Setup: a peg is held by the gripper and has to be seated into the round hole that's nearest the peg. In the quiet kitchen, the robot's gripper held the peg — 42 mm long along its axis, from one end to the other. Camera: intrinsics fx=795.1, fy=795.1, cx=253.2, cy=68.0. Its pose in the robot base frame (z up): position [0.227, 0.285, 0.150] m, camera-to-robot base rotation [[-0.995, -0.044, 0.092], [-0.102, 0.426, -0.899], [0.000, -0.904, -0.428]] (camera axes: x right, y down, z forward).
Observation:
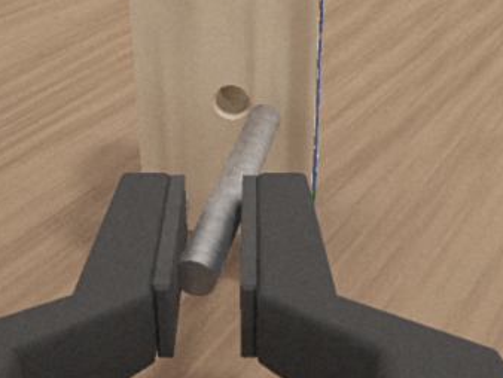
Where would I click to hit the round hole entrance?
(231, 102)
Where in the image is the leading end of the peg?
(264, 118)
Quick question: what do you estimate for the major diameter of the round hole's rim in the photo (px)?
33 px
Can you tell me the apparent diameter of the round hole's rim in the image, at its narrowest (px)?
29 px
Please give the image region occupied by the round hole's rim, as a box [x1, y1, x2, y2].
[215, 87, 248, 117]
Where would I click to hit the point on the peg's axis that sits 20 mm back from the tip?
(236, 182)
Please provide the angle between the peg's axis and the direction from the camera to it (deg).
30.5°
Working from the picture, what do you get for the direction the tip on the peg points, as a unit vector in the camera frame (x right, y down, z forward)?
[0.22, -0.41, 0.89]
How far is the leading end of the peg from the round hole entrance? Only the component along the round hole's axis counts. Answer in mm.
3.0 mm
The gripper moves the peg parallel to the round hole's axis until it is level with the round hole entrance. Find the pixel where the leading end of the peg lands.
(266, 109)
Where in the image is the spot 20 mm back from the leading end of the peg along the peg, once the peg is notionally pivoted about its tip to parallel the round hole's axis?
(252, 185)
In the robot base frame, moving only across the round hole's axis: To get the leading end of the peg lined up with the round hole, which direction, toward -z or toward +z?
+z
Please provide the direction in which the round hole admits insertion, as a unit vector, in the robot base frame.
[0.00, -1.00, 0.00]
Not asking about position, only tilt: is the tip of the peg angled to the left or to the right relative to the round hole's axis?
right
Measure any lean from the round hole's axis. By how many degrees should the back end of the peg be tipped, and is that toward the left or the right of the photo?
6.6°, toward the right.
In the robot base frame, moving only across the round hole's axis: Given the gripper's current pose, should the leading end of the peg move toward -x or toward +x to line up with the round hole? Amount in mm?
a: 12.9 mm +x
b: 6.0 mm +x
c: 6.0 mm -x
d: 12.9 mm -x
b
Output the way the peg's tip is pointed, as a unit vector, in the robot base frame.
[-0.12, -0.99, -0.01]
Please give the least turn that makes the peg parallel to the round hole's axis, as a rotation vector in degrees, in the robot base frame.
[-1, 0, 7]
